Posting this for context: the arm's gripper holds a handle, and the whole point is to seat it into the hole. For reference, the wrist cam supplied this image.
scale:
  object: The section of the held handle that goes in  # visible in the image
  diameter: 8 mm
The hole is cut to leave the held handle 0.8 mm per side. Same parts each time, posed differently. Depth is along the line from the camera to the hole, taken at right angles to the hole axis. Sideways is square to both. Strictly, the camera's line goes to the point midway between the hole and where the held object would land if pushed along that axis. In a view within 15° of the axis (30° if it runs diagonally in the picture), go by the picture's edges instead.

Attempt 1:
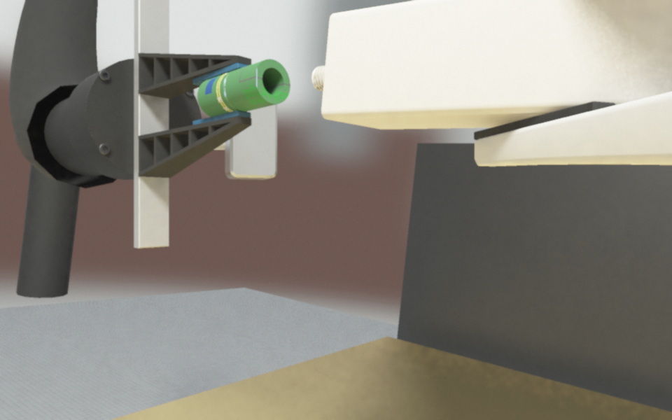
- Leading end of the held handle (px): (320, 78)
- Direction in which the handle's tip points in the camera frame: [-0.71, -0.13, 0.69]
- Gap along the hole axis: 19.4 mm

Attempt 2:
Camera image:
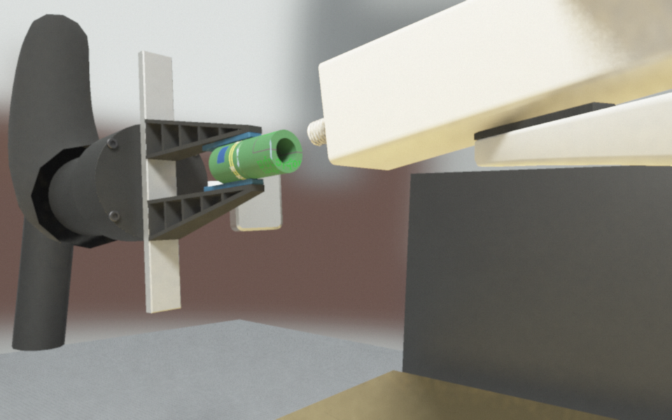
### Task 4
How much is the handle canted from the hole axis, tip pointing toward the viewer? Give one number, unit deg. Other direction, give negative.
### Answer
+2
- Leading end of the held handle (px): (315, 134)
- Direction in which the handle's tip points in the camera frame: [-0.74, 0.15, 0.66]
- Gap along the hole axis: 19.2 mm

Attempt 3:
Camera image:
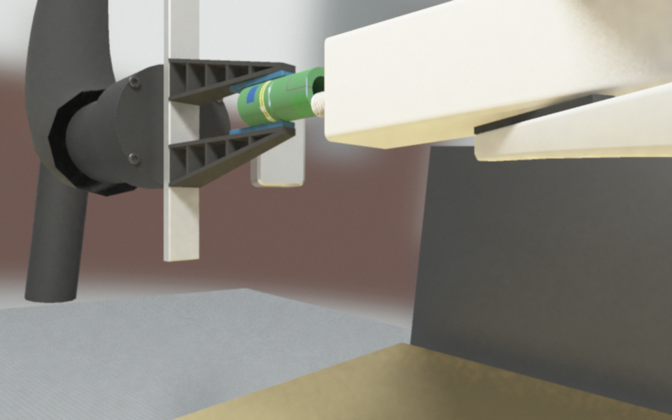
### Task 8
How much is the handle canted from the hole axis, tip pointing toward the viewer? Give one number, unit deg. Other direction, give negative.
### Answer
0
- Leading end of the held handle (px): (319, 105)
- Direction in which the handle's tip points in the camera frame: [-0.72, 0.00, 0.70]
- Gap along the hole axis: 0.2 mm

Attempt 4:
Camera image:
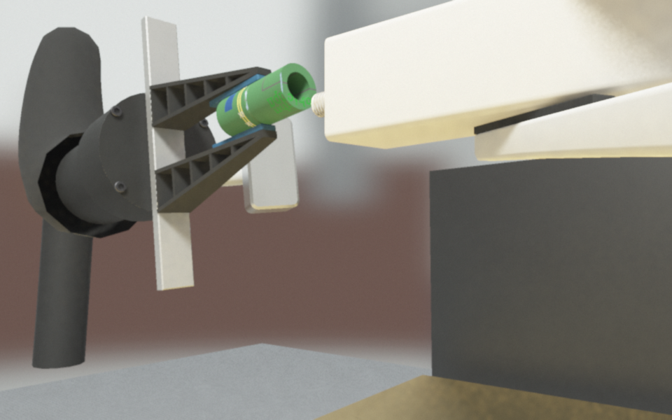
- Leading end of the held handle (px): (319, 105)
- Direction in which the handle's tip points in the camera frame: [-0.72, 0.00, 0.70]
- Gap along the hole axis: 2.9 mm

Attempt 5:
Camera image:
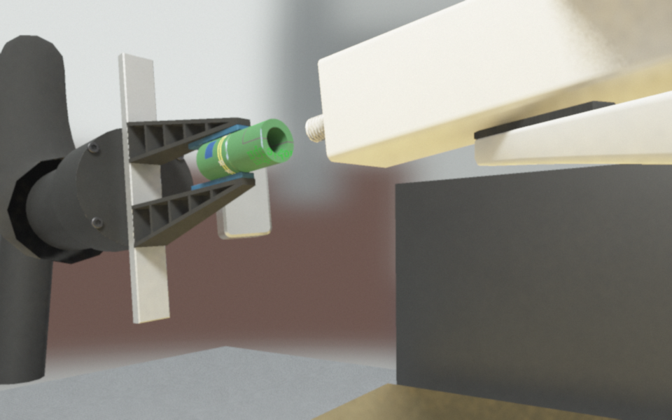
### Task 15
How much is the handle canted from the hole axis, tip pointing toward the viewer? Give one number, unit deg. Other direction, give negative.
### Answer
0
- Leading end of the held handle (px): (313, 130)
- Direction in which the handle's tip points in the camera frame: [-0.75, 0.13, 0.65]
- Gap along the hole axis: 17.3 mm

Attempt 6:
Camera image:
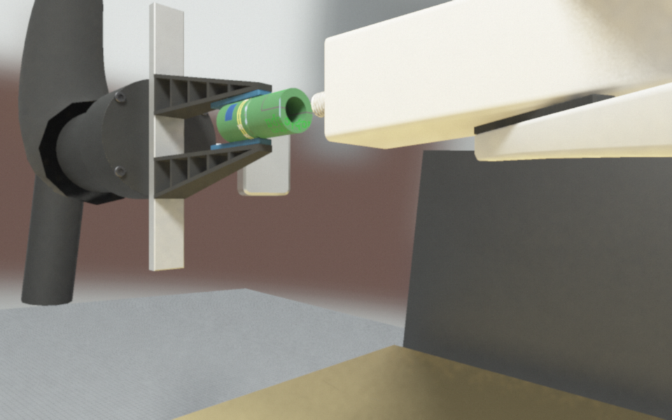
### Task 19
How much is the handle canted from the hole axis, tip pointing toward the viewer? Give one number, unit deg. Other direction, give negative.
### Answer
0
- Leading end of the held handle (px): (319, 105)
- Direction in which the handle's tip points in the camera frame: [-0.72, 0.00, 0.70]
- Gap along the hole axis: 11.7 mm
